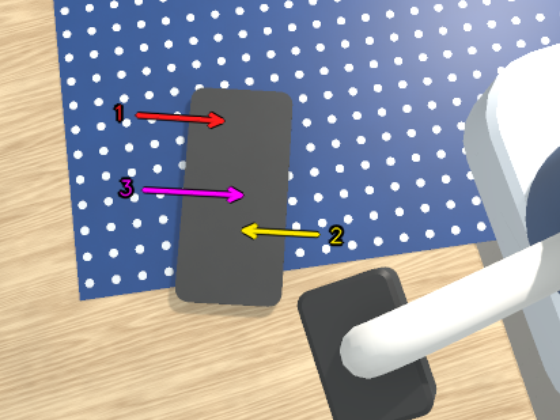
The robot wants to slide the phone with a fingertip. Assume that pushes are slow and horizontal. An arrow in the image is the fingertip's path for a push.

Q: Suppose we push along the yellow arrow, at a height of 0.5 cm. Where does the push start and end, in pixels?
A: From [317, 234] to [244, 230]

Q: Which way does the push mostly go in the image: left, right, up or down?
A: left

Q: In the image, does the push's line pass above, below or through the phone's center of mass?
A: Below it

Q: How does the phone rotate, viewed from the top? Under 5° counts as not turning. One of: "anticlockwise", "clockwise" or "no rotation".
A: clockwise
